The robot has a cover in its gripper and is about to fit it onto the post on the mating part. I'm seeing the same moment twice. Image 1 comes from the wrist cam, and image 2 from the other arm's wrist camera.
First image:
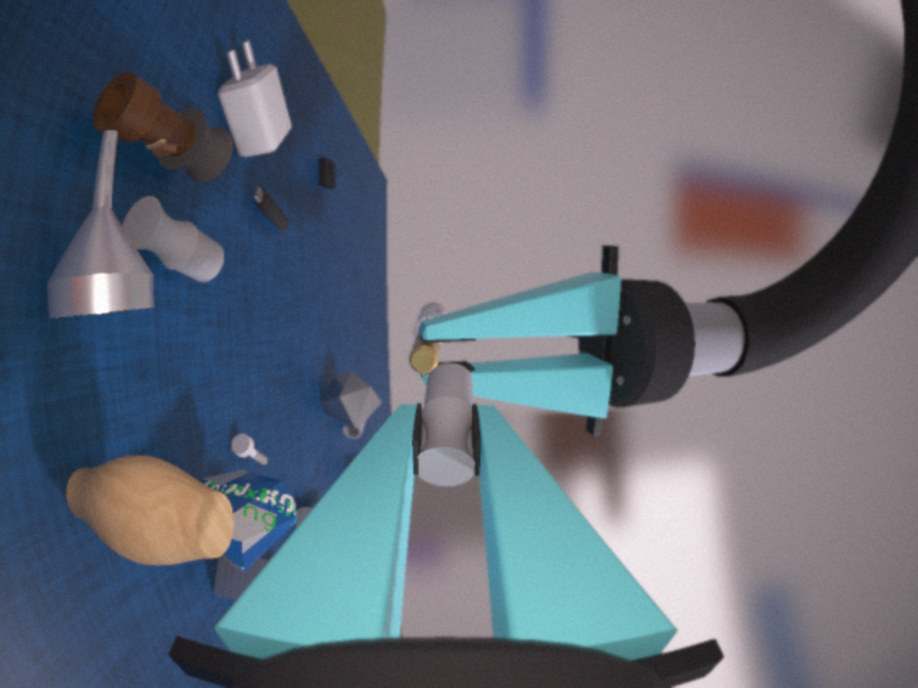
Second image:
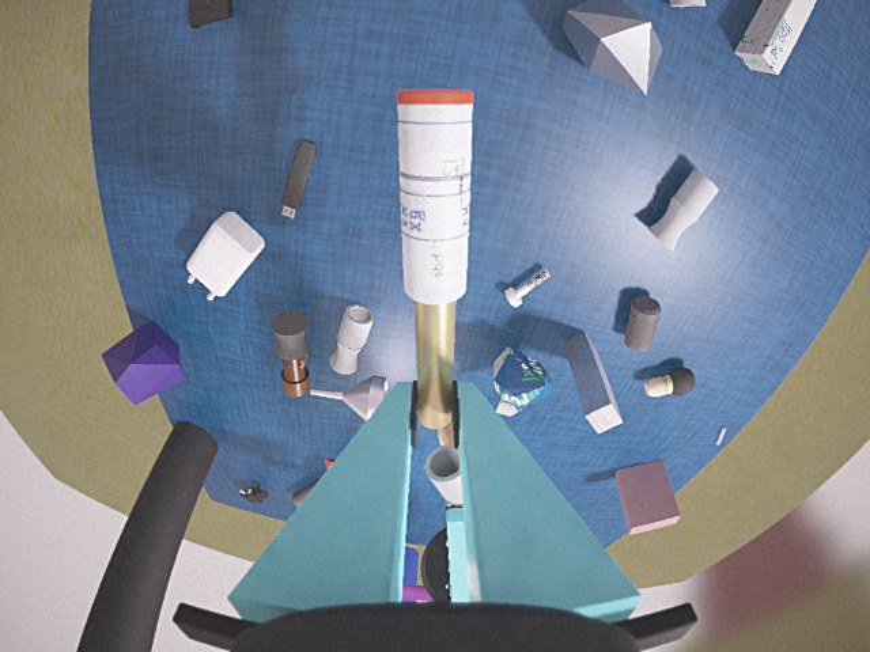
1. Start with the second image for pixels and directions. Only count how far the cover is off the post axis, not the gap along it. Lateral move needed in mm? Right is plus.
-4.9 mm
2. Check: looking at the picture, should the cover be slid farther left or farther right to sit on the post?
Farther left
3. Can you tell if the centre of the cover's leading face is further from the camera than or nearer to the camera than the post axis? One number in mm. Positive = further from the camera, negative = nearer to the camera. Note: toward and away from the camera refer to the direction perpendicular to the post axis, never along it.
-12.2
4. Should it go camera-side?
No.
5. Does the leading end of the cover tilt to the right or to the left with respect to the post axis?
left
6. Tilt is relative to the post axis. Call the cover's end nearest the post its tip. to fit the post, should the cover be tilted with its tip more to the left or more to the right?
right
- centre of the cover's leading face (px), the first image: (450, 380)
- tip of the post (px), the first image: (423, 360)
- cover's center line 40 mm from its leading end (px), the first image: (445, 451)
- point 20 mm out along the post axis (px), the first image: (420, 374)
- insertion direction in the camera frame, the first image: [-0.02, -0.23, 0.97]
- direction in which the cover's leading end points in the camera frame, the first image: [0.02, -0.55, 0.84]
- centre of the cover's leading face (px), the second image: (446, 462)
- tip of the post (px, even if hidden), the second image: (434, 418)
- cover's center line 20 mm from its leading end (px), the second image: (459, 483)
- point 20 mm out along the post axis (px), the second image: (434, 447)
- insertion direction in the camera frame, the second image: [0.00, -0.82, -0.58]
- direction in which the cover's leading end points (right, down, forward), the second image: [-0.34, -0.74, -0.58]
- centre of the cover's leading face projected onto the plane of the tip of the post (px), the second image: (446, 441)
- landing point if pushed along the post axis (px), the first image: (450, 370)
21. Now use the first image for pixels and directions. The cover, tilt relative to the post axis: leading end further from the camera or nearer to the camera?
nearer
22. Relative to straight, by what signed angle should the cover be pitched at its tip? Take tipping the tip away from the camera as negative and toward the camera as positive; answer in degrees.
-20°
